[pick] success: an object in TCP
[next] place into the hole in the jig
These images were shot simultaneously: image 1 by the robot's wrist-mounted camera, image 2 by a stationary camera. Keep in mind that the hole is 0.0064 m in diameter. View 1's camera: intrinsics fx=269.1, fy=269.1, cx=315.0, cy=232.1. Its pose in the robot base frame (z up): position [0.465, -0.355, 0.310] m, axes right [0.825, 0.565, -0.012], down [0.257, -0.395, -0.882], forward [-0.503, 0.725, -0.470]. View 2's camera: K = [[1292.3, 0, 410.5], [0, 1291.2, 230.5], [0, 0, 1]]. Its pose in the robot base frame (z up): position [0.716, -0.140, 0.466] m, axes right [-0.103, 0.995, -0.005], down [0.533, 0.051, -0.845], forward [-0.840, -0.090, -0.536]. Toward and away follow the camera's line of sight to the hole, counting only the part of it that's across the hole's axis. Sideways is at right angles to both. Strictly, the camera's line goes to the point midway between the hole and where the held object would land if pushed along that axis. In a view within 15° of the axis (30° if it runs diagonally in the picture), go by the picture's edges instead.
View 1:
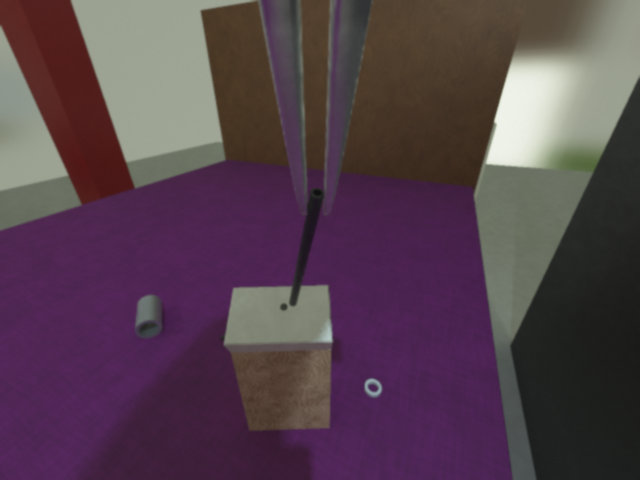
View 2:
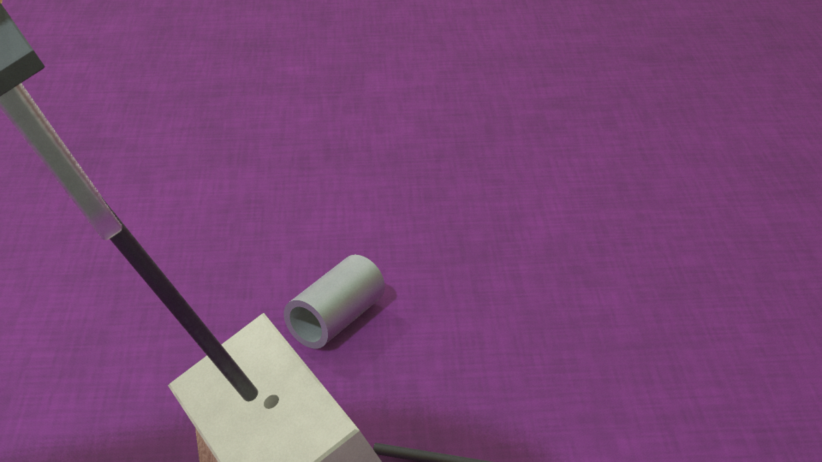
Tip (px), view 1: (292, 302)
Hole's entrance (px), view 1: (283, 306)
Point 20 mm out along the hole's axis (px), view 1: (281, 296)
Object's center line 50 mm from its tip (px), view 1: (300, 271)
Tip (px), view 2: (250, 394)
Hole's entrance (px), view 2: (271, 401)
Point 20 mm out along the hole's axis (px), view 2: (247, 370)
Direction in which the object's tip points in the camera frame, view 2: [0.29, 0.57, 0.77]
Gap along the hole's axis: 18.0 mm
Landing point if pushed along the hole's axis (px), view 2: (272, 421)
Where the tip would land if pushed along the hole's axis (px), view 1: (294, 311)

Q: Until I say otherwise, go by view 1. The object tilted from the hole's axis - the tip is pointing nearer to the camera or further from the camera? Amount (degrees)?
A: Further, 3°

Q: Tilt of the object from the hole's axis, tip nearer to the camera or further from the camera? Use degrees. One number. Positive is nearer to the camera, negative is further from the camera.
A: -3

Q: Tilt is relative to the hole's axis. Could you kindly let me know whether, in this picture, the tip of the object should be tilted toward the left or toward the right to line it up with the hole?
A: The tip should be tilted toward the right.

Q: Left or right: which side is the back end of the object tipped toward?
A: Right

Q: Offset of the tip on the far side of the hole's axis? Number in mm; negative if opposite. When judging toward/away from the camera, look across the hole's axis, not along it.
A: -6.0

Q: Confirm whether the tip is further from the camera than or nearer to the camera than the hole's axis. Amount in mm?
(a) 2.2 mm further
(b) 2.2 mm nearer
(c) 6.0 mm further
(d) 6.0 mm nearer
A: d
